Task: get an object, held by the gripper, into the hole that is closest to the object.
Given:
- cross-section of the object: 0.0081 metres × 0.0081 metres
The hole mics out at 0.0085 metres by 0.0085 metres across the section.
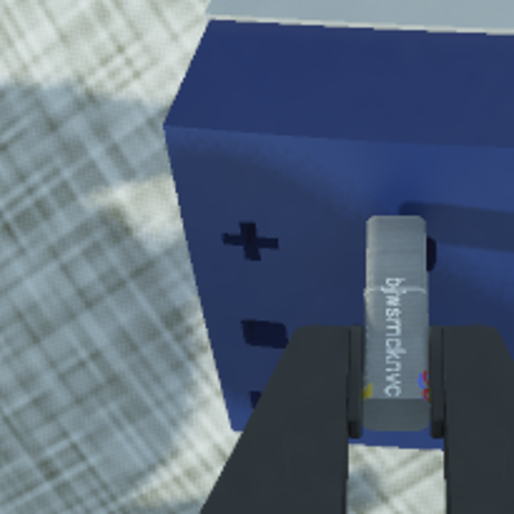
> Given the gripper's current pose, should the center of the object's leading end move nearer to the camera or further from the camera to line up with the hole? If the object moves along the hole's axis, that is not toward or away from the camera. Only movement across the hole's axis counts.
Further

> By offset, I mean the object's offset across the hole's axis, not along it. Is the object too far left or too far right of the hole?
left

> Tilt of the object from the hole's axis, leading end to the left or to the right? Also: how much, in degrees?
5° left

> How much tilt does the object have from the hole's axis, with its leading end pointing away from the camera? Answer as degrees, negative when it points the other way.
-1

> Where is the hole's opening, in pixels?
(407, 253)

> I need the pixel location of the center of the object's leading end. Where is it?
(396, 234)

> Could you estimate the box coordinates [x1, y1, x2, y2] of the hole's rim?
[379, 233, 436, 273]

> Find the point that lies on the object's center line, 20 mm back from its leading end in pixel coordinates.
(396, 348)

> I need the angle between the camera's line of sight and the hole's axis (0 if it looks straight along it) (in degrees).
48

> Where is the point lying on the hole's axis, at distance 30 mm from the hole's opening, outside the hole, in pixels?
(390, 421)

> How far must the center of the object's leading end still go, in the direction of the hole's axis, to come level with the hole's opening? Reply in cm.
0.32 cm

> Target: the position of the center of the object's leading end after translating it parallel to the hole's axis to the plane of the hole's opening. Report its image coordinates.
(397, 218)

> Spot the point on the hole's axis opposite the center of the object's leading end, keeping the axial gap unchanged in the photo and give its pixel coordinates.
(406, 269)

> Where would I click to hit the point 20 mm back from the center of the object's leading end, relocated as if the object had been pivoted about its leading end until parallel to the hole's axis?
(383, 346)

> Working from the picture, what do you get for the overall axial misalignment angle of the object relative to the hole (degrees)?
5
